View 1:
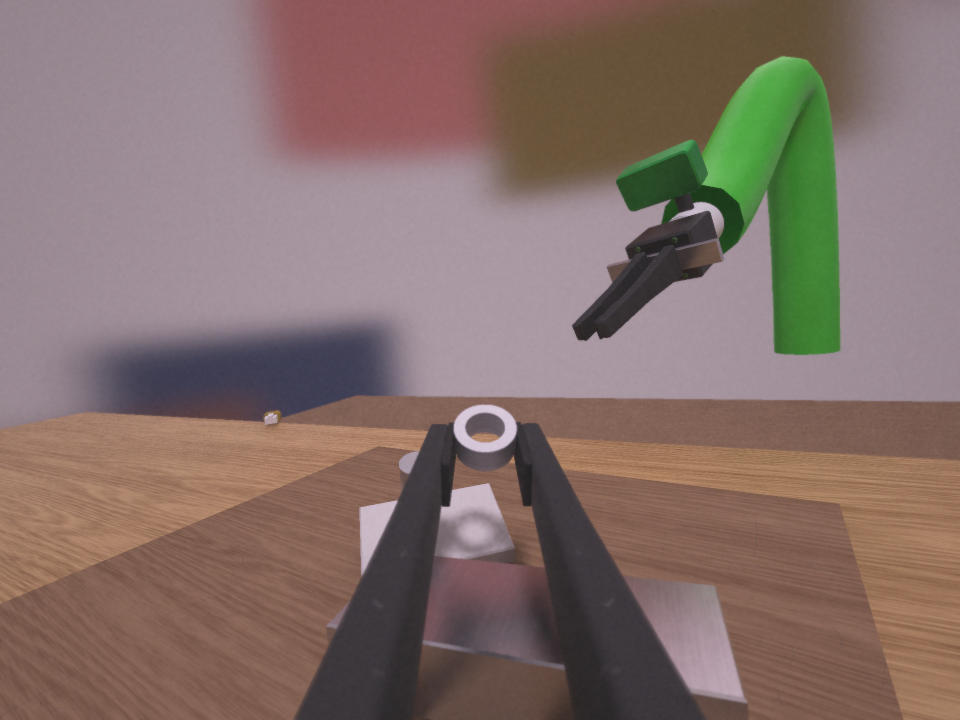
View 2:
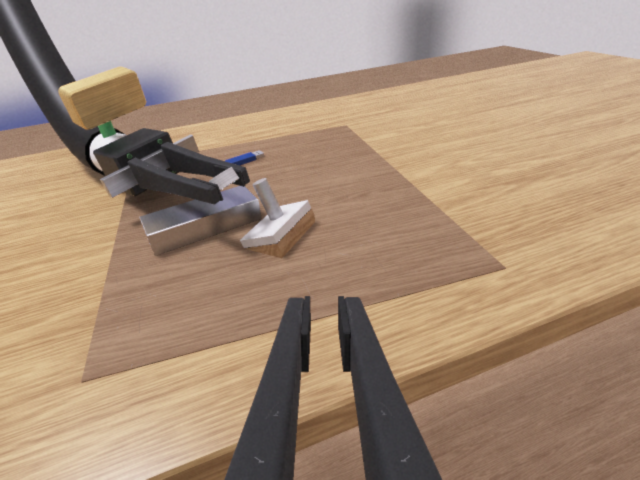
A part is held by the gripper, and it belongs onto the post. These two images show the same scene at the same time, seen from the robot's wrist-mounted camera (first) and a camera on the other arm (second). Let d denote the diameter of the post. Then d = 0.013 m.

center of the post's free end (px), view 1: (416, 462)
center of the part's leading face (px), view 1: (485, 446)
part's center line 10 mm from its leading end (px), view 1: (485, 428)
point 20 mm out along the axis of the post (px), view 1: (412, 418)
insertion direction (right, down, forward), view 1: [0.00, 0.89, 0.46]
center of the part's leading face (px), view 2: (227, 185)
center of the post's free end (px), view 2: (259, 181)
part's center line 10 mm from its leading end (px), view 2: (220, 174)
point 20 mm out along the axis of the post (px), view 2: (248, 159)
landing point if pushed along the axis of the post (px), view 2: (233, 196)
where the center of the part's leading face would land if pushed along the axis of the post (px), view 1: (484, 469)
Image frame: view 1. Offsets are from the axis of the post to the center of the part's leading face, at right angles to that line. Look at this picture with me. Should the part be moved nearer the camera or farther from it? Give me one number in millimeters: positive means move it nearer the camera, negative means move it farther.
-6 mm
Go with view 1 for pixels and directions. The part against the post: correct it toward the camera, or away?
away
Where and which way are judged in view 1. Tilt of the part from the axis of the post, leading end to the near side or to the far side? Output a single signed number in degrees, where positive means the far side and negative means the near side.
12
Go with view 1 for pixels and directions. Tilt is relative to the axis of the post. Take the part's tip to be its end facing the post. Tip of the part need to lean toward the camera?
Yes
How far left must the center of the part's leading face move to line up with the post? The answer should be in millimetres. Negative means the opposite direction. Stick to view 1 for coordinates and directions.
25
